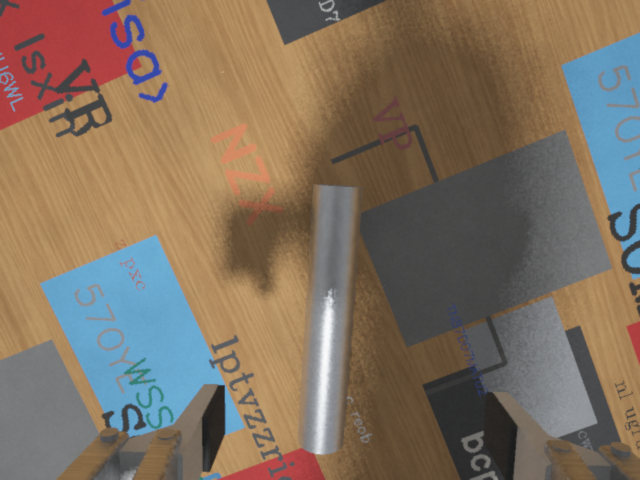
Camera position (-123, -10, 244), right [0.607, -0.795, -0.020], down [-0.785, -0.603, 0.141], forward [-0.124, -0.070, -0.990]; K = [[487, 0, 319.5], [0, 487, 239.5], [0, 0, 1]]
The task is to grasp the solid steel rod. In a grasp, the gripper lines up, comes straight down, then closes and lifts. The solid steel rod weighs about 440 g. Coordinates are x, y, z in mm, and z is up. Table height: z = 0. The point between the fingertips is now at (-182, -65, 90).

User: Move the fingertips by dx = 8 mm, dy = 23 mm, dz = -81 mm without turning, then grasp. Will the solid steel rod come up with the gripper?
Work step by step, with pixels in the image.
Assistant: Open fingertips: (231, 291) and (406, 296)
Their height above the table: 9 mm
Way in: clear.
The fingers overlap it by 15 mm from their tips.
Width at the pads: 23 mm
Once gripped, the pads press on it head-on.
Weight: about 440 g
Center of mass: (328, 318), 11 mm horizontally from the middle of where it's gripped
The pads can hold that.
Answer: Yes
